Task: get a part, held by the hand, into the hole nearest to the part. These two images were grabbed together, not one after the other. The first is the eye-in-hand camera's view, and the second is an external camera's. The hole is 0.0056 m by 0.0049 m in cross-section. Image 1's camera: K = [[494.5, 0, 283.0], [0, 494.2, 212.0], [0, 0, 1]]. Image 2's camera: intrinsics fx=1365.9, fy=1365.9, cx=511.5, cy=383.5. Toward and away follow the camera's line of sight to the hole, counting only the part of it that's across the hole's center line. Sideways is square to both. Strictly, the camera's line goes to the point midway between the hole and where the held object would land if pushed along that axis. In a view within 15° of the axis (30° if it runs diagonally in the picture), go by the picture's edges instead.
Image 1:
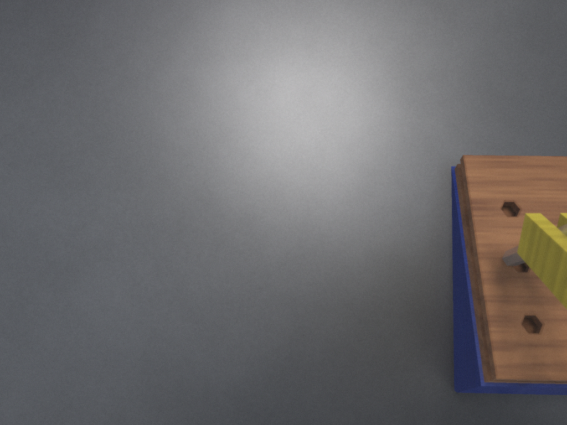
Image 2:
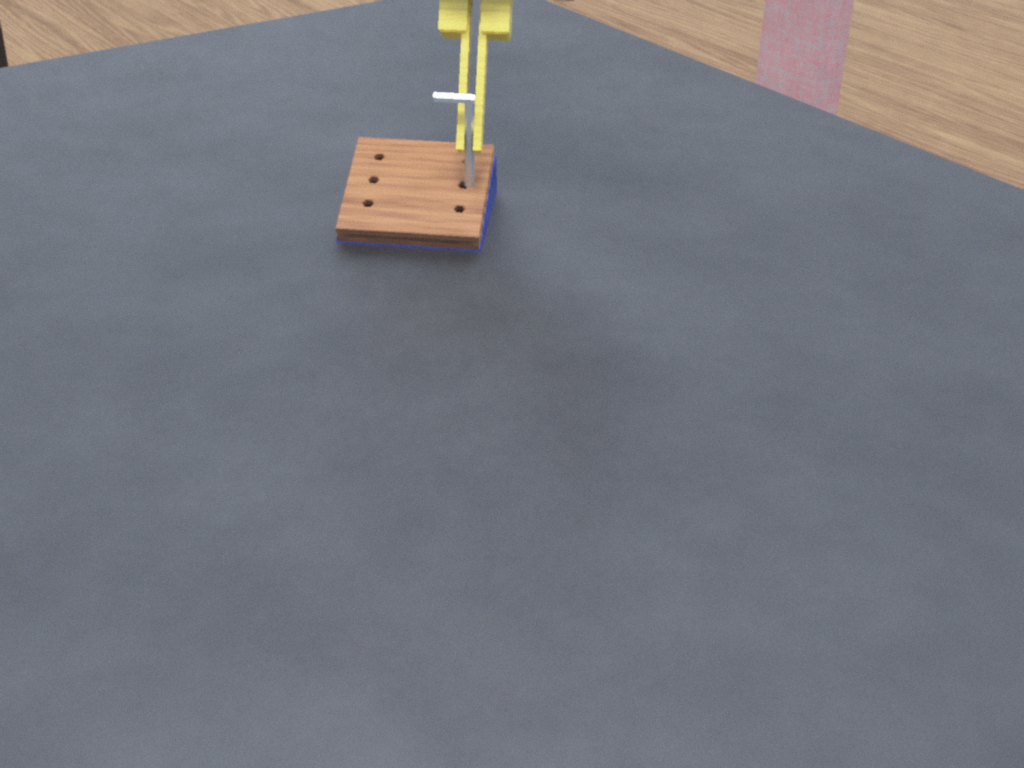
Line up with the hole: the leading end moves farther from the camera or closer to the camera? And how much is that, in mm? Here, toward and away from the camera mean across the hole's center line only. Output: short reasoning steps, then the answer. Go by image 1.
Image 1: leading end at (510, 258), hole at (521, 263)
Image 2: leading end at (469, 186), hole at (463, 184)
Let g be the gap along the axis, d the offset away from image 1's camera, and s the offset downward in image 1
s ≈ -2.8 mm
In image 1 it looks -1.4 mm out along the axis: 0.51 g + 0.86 d + 0.02 s = -1.4
In image 2 it looks -0.8 mm out along the axis: 0.73 g - 0.32 d + 0.6 s = -0.8
Solving: g = 0.4 mm, d = -1.8 mm
Final answer: farther, 1.8 mm
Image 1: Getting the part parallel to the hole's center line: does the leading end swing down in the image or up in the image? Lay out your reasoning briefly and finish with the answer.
Leading end at (510, 258)
10 mm back along its center line: (525, 252)
If it were straight, that would be at (525, 246)
The difference has a component of 5.2 px down in the image
At about 4.02 px/mm, that's 5.2 / 4.02 = 1.3 mm
Its rear end leans asin(1.3 / 10) = 7° that way, so its leading end points up in the image
Final answer: down
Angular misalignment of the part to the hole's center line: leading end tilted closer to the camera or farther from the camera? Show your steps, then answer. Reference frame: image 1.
Leading end at (510, 258)
10 mm back along its center line: (525, 252)
If it were straight, that would be at (525, 246)
The difference has a component of 3.9 px closer to the camera
At about 3.35 px/mm, that's 3.9 / 3.35 = 1.2 mm
Its rear end leans asin(1.2 / 10) = 7° that way, so its leading end points farther from the camera
Final answer: farther
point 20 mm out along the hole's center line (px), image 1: (555, 237)
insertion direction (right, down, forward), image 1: [0.01, 0.42, 0.91]
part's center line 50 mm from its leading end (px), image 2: (469, 97)
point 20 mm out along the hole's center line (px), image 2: (462, 154)
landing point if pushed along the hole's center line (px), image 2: (469, 186)
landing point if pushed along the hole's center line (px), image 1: (509, 259)
